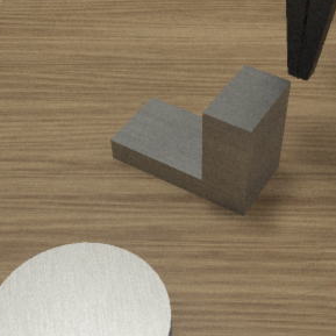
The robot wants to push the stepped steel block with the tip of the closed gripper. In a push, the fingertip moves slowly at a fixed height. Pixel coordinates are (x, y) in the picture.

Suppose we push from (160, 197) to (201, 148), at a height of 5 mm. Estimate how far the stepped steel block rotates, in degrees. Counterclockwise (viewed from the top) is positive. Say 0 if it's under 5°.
-33
